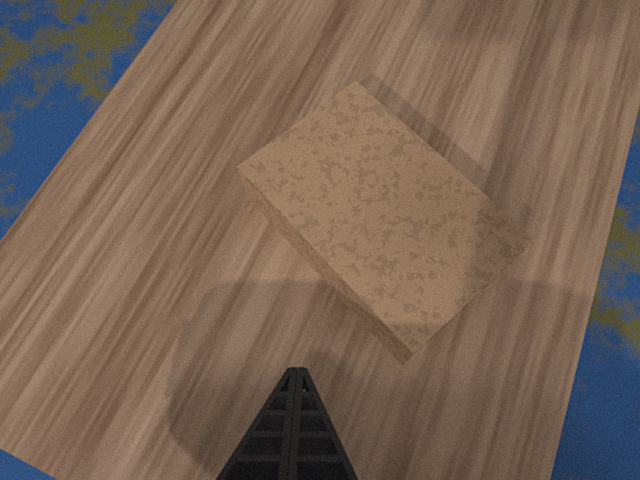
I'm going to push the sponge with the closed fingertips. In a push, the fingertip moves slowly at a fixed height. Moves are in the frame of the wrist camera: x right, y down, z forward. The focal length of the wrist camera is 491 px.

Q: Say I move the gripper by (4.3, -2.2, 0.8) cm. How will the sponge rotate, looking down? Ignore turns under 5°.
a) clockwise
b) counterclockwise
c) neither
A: b

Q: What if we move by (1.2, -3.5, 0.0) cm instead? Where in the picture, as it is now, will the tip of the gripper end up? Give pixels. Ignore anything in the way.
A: (334, 269)
